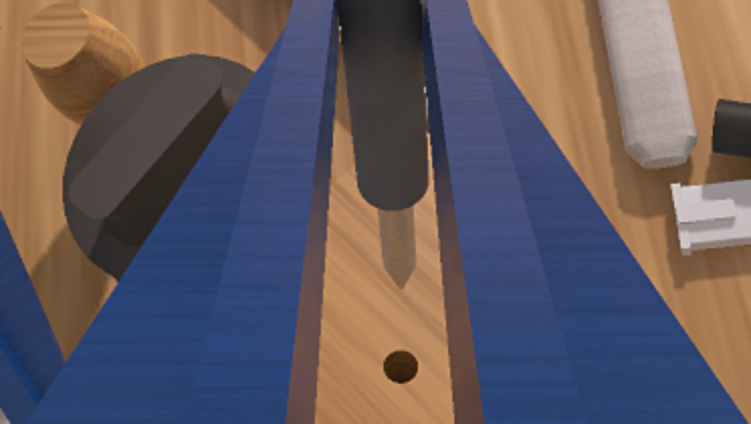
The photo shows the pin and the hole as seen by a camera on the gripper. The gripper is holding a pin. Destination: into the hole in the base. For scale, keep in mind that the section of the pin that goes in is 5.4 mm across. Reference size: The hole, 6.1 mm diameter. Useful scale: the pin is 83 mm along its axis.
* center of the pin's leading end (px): [401, 287]
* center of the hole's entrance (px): [400, 366]
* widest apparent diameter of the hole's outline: 35 px
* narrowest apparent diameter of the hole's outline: 33 px
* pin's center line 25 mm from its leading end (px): [394, 201]
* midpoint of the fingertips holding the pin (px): [380, 2]
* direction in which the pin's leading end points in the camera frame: [0.04, 0.71, 0.70]
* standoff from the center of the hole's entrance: 27.1 mm
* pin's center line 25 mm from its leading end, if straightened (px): [402, 201]
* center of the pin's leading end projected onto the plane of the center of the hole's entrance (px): [401, 366]
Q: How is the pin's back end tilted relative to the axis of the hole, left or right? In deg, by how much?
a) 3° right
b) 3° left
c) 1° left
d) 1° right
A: b
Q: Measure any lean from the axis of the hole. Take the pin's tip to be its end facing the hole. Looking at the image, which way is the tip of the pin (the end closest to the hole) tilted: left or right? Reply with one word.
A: right
